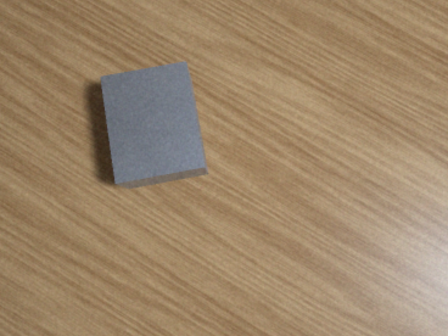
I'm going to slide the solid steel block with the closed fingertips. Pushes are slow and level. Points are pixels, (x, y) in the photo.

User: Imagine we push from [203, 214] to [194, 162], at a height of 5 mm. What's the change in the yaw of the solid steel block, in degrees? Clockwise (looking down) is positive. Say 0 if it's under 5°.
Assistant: -11

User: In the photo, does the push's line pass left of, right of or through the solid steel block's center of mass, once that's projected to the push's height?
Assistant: Right of it

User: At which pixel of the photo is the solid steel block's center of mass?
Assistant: [156, 127]

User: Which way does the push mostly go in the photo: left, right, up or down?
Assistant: up
